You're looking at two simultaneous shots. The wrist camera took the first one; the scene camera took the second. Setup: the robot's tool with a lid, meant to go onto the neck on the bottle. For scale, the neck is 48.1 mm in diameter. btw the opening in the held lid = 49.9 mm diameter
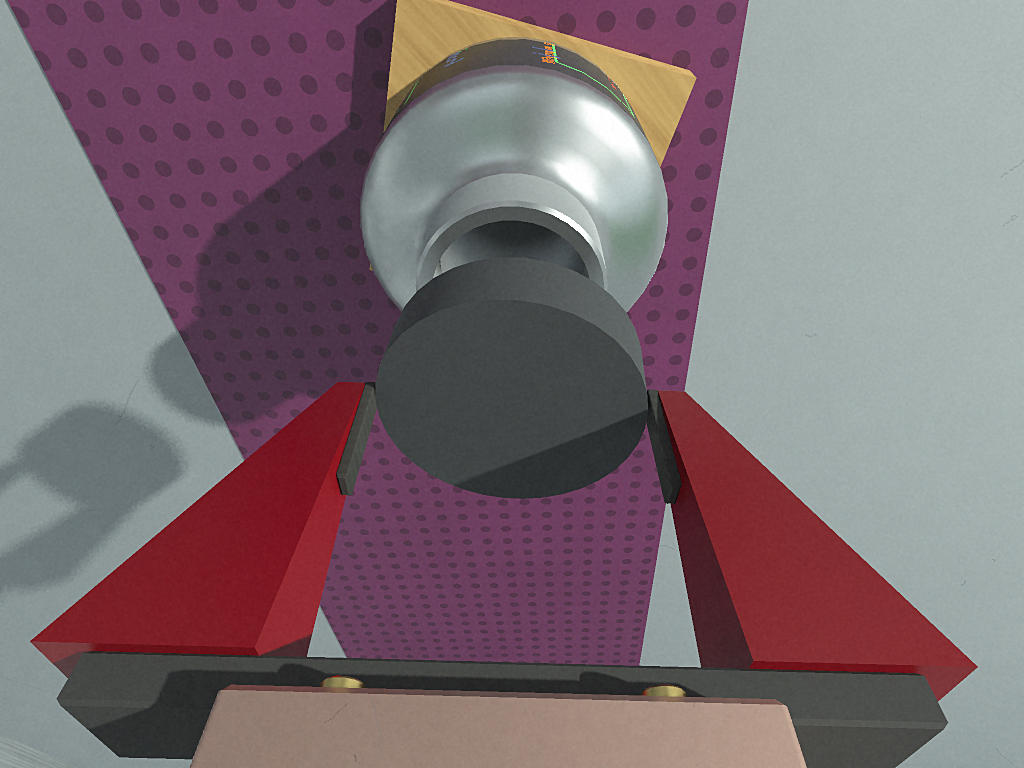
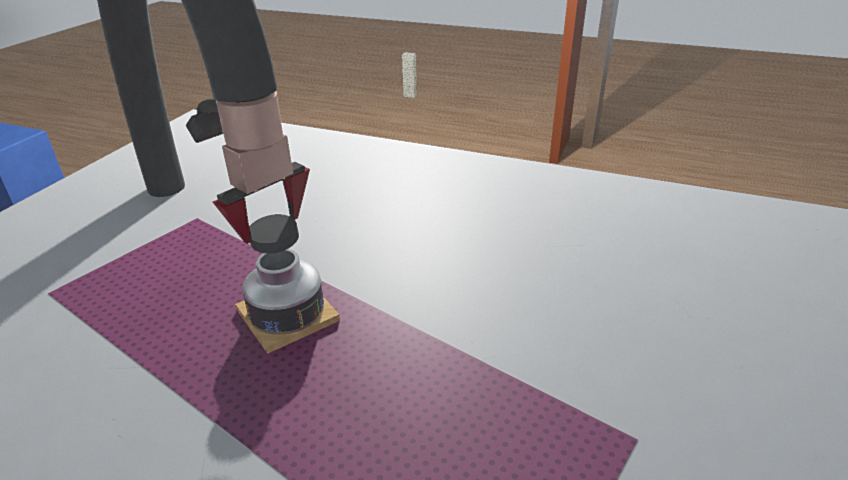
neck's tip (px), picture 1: (511, 294)
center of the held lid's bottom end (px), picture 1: (515, 367)
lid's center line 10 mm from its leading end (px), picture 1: (511, 398)
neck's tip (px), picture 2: (277, 259)
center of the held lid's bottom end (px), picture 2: (274, 238)
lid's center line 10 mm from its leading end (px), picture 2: (273, 231)
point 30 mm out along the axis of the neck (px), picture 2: (273, 237)
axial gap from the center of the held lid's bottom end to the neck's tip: 28.3 mm
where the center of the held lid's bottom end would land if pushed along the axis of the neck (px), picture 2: (278, 259)
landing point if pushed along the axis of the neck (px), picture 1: (516, 297)

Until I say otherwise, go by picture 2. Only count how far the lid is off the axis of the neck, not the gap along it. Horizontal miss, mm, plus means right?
1.5 mm

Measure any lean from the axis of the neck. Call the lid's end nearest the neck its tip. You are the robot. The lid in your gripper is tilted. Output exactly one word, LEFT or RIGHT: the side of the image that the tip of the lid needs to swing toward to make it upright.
LEFT

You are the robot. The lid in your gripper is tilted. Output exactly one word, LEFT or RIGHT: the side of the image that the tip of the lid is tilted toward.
RIGHT

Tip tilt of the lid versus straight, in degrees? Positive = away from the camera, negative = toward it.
+3°

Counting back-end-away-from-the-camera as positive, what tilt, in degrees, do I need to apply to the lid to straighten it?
3 degrees

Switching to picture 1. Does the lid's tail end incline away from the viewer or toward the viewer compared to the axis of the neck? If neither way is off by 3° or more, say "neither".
neither

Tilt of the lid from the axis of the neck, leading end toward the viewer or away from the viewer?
toward
